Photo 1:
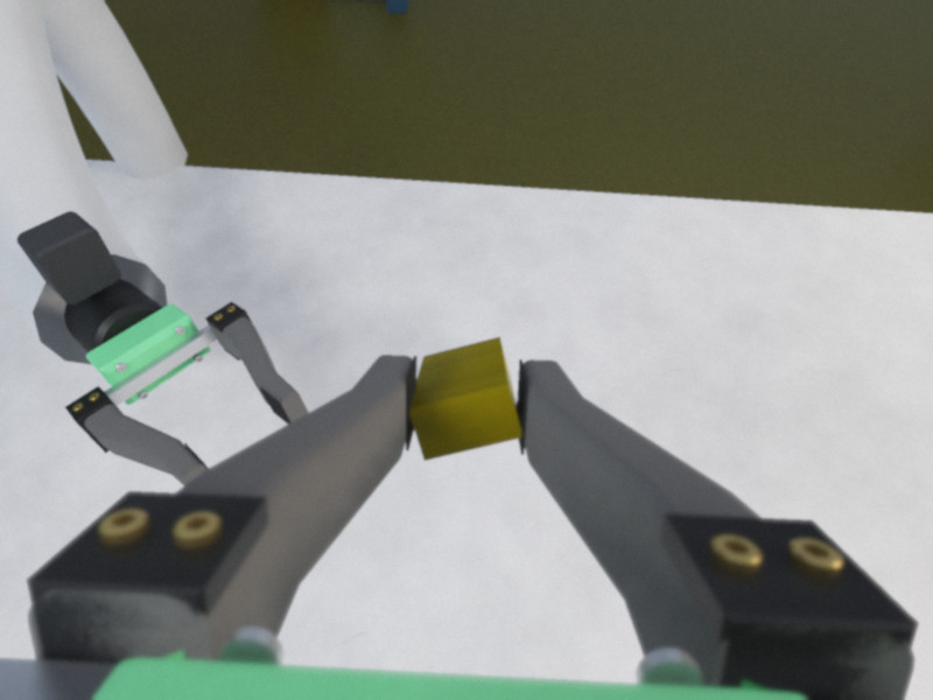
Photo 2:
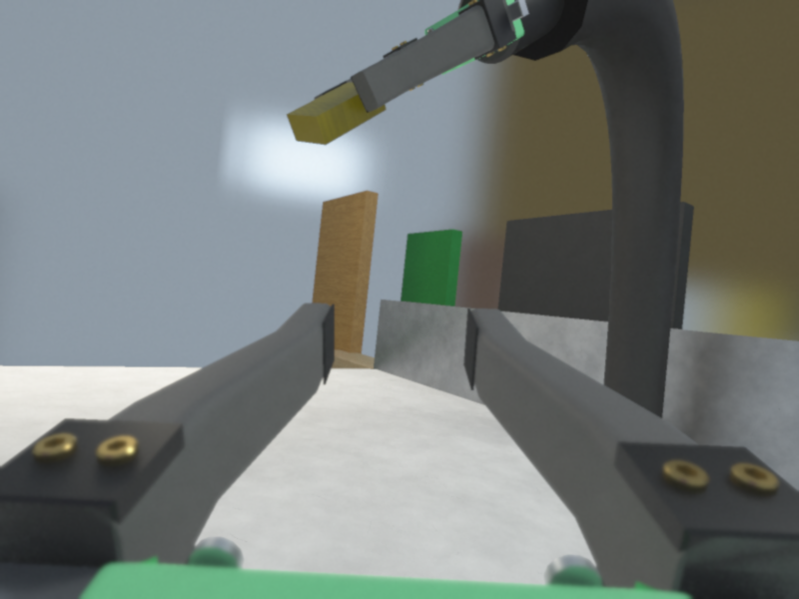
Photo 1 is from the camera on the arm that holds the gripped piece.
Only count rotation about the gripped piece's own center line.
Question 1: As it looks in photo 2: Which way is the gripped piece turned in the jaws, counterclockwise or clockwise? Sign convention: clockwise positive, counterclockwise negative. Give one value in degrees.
+17
